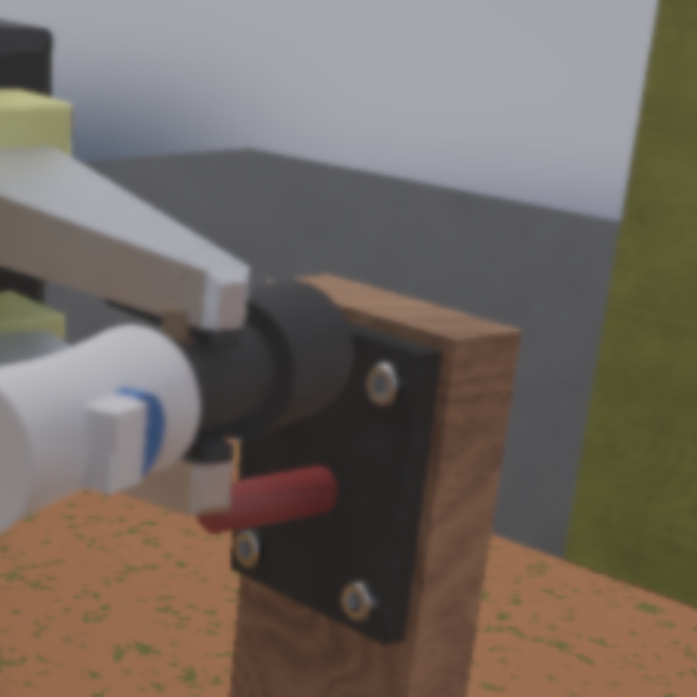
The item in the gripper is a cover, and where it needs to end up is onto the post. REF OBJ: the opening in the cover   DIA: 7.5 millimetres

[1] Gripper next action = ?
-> Tilt the cover's rear end 6.2° up in the image and 19.7° away from the camera, pivoting on its leading end. Shift the cover 19.5 mm down in the image and 33.5 mm away from the camera. Then slide it straight on.
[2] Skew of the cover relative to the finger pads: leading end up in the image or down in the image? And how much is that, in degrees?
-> Down, 1.4°
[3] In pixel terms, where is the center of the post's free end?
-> [204, 512]
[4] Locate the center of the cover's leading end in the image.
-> [292, 347]
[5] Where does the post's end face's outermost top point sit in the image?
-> [202, 496]
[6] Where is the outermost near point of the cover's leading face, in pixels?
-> [352, 333]
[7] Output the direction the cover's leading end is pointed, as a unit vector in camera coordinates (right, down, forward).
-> [0.57, -0.30, 0.76]
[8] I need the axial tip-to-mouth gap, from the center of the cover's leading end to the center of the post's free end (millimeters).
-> 8.2 mm
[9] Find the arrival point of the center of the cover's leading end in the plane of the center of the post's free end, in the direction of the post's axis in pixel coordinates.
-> [341, 341]
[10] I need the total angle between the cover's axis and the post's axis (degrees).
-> 20.6°
